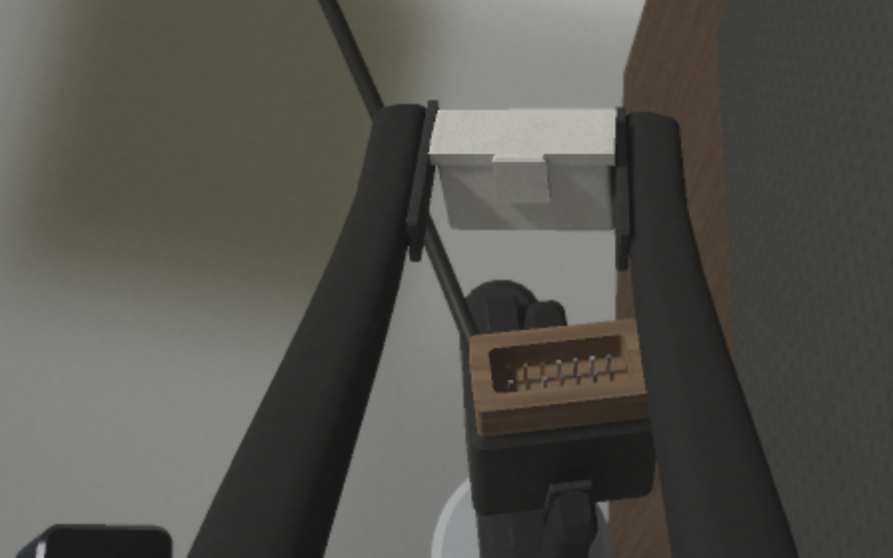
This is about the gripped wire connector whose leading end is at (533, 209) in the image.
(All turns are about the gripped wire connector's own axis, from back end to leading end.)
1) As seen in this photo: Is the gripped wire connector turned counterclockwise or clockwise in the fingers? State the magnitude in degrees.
3.0 degrees clockwise
